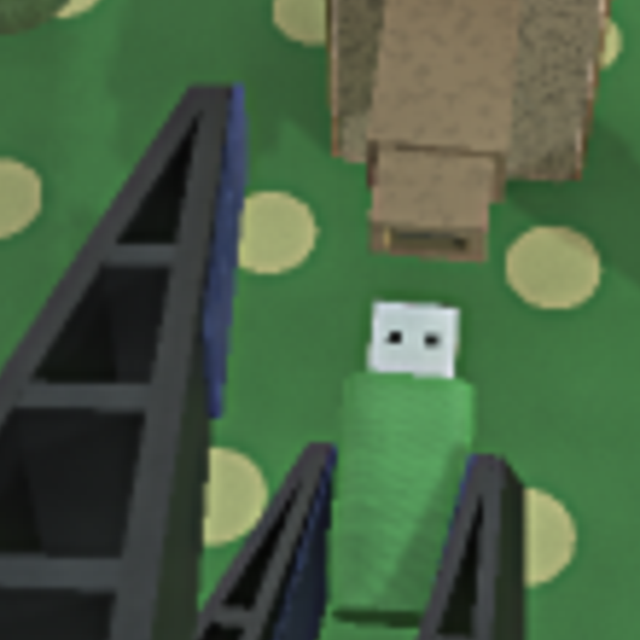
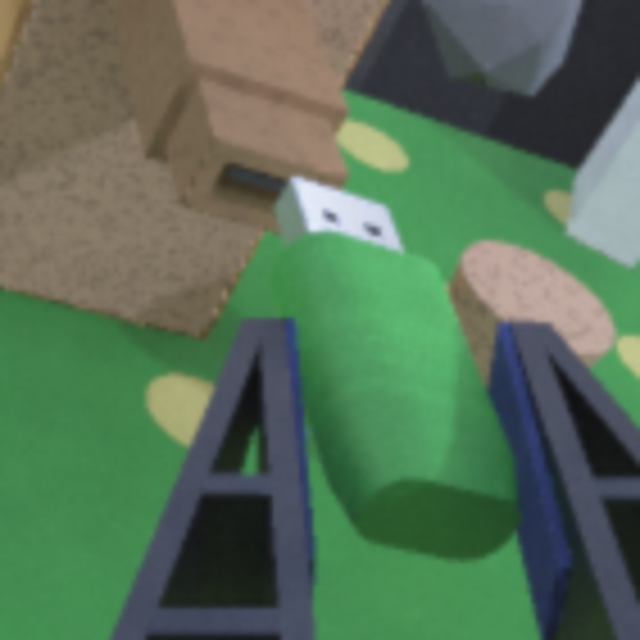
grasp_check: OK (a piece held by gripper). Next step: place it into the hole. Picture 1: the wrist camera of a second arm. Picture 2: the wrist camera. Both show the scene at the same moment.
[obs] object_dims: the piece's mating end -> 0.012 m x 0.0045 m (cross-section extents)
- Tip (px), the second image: [330, 206]
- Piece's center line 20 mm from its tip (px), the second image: [372, 329]
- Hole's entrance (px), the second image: [264, 192]
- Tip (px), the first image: [415, 310]
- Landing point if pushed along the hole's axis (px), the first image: [428, 208]
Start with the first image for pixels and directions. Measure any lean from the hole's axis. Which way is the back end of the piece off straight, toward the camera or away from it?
Away from the camera, by 2°.
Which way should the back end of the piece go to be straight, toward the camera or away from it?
Toward the camera, by 2°.
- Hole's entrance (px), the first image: [427, 242]
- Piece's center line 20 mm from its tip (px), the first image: [405, 439]
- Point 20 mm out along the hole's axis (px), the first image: [414, 358]
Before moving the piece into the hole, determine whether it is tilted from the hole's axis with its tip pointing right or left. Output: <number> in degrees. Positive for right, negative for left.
-2
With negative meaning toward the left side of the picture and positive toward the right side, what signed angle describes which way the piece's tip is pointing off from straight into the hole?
-2°
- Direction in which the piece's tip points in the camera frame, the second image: [-0.16, -0.71, 0.69]
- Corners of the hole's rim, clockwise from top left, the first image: [387, 230], [468, 238], [467, 254], [387, 247]
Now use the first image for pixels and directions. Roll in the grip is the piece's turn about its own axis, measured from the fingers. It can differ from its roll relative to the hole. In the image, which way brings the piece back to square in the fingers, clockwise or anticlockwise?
anticlockwise
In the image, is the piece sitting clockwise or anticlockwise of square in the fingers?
clockwise
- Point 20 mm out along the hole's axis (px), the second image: [295, 294]
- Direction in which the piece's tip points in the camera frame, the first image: [0.07, -0.88, 0.48]
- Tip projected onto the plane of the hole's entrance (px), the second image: [300, 122]
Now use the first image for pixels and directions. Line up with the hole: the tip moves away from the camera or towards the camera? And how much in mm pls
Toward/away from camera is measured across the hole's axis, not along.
10 mm away
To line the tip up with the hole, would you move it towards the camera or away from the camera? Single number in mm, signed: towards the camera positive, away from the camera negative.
-10
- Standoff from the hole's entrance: 17 mm
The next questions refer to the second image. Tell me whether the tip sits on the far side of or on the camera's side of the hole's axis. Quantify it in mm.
8 mm to the camera's side
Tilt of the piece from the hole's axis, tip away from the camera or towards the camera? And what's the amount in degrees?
3° towards
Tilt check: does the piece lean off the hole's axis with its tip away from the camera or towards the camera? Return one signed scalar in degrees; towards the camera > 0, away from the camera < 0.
3
